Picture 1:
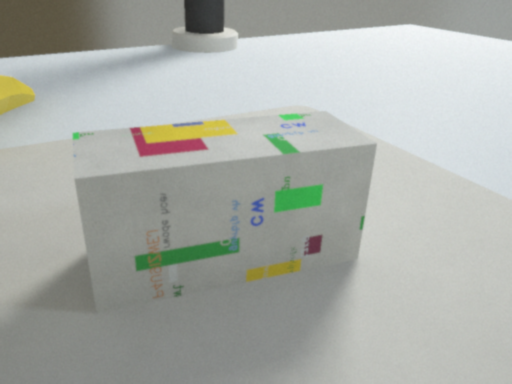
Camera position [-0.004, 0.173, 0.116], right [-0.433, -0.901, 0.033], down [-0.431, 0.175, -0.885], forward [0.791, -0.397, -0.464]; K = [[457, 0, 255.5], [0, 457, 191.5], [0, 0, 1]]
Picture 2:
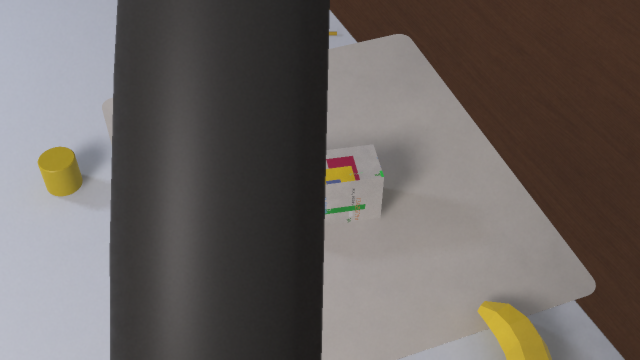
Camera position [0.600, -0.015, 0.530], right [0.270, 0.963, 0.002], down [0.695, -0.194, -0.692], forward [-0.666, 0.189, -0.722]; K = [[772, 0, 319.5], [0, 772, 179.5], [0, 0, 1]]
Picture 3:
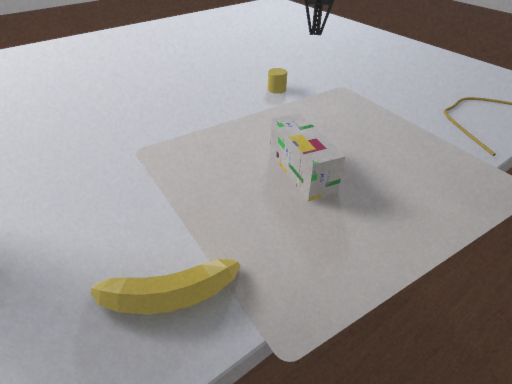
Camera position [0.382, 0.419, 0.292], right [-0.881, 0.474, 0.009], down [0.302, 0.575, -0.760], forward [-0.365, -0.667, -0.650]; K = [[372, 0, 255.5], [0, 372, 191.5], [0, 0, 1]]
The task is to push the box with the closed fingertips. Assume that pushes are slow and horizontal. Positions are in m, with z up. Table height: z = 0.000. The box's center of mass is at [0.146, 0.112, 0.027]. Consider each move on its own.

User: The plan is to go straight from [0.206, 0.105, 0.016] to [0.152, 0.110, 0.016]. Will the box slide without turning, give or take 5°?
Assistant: Yes.

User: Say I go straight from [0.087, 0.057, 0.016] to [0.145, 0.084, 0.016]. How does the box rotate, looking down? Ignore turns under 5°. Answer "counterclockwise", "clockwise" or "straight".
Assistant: counterclockwise

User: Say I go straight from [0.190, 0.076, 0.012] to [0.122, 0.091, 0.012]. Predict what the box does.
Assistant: It slides, and turns clockwise by about 50° (seen from above).

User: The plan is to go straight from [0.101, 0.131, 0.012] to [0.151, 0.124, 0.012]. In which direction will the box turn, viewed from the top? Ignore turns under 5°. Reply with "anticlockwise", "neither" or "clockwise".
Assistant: clockwise

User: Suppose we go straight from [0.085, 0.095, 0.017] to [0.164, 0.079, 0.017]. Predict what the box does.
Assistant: It slides, and turns counterclockwise by about 45° (seen from above).

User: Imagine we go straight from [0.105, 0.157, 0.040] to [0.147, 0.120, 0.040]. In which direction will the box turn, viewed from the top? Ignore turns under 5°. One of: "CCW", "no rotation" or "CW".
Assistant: CW

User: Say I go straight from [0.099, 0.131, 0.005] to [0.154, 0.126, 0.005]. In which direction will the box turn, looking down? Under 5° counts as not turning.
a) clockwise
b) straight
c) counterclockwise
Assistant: a

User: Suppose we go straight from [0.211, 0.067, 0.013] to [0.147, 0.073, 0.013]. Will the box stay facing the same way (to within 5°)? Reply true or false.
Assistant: false

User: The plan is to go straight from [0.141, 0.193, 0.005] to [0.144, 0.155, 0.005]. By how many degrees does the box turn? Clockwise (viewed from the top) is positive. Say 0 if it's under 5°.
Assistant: 0

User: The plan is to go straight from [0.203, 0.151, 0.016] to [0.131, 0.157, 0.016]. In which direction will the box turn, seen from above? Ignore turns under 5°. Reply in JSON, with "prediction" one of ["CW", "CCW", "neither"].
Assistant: {"prediction": "CCW"}

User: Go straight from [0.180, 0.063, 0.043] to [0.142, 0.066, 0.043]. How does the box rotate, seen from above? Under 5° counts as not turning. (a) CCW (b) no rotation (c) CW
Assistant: c

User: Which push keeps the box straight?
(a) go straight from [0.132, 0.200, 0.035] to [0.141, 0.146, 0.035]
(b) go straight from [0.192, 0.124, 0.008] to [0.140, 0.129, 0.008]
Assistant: (a)
